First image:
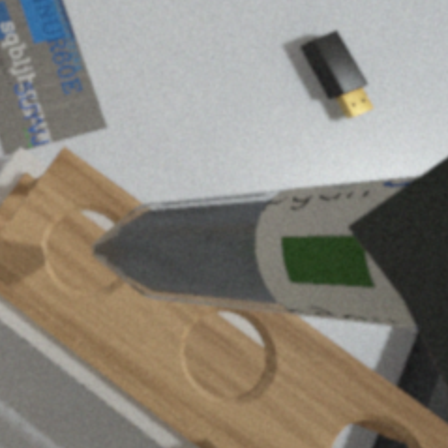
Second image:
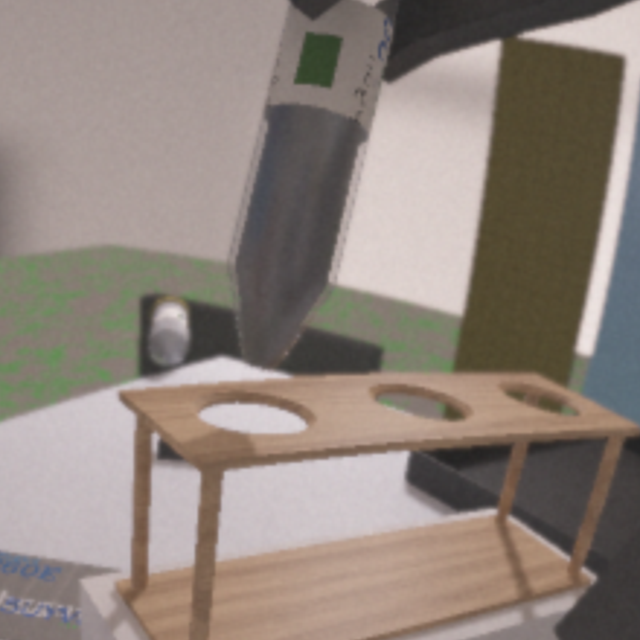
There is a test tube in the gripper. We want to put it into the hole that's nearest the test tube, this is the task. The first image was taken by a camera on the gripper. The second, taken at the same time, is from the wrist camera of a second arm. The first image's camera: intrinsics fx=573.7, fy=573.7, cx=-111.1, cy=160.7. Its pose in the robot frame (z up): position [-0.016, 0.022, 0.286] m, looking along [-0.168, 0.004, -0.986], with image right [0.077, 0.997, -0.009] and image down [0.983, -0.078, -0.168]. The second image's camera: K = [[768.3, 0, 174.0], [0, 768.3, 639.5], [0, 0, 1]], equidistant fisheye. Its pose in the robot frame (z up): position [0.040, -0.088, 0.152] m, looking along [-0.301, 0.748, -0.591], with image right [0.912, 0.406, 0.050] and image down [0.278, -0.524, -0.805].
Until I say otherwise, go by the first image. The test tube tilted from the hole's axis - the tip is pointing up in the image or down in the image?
up

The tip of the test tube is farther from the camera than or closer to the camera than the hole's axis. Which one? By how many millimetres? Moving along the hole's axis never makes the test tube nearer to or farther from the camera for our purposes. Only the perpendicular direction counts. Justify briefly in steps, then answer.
The first image: tip at [99, 250], hole at [88, 250]
The second image: tip at [258, 370], hole at [253, 411]
Let g be the gap along the axis, d the offset away from the first image's camera, and s the offset downward in the first image
s ≈ 0.0 mm
In the first image it looks 3.5 mm out along the axis: 0.32 g + 0.95 d = 3.5
In the second image it looks 10.1 mm out along the axis: 0.95 g + 0.3 d - 0.1 s = 10.1
Solving: g = 10.6 mm, d = 0.1 mm
=> farther, 0.1 mm

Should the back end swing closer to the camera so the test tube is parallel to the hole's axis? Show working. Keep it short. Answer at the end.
Tip at [99, 250]
50 mm back along its center line: [239, 250]
If it were straight, that would be at [175, 246]
The difference has a component of 69.0 px farther from the camera
At about 4.27 px/mm, that's 69.0 / 4.27 = 16.2 mm
Its back end leans asin(16.2 / 50) = 19° that way, so its tip points closer to the camera
=> yes

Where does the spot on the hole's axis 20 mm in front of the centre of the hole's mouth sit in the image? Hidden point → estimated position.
[110, 249]

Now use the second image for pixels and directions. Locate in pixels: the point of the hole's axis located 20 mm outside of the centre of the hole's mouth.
[261, 334]

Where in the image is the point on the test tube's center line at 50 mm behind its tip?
[303, 180]

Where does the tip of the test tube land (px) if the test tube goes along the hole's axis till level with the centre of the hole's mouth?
[254, 411]

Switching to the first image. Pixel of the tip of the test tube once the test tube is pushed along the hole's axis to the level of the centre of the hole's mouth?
[88, 250]

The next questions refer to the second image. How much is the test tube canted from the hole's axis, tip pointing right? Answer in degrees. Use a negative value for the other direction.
-8

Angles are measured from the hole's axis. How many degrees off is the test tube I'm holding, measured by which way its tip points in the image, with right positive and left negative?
-8°
